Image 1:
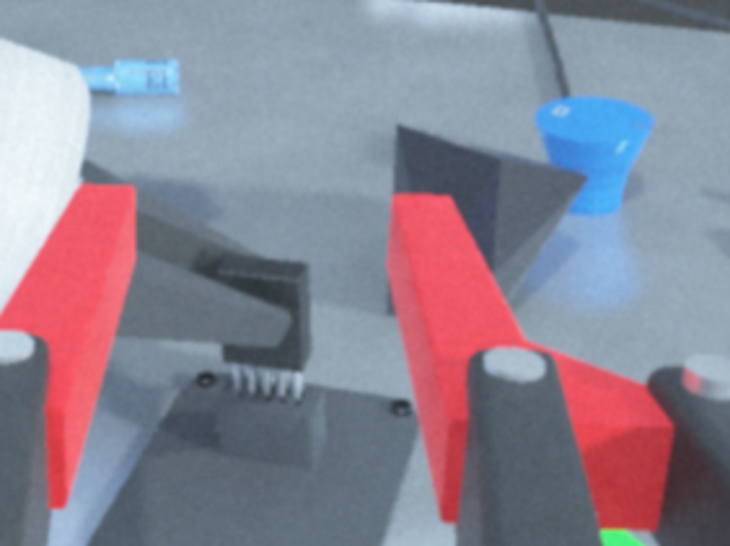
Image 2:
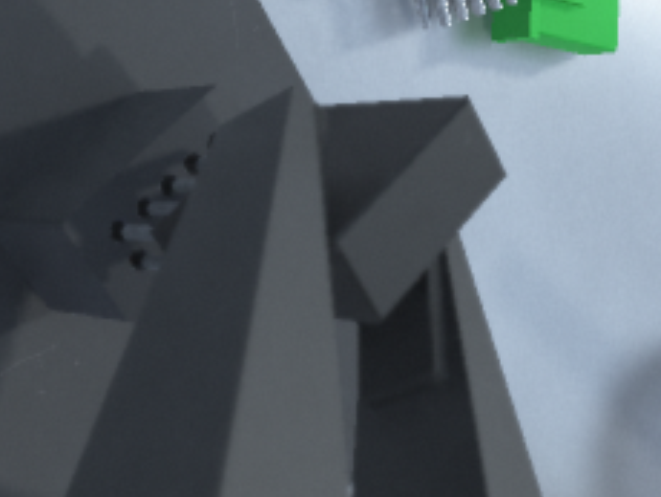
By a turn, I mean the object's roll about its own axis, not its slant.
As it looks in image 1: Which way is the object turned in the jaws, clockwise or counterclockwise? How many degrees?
Clockwise, 24.6°
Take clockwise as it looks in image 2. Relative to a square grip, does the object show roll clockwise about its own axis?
Yes
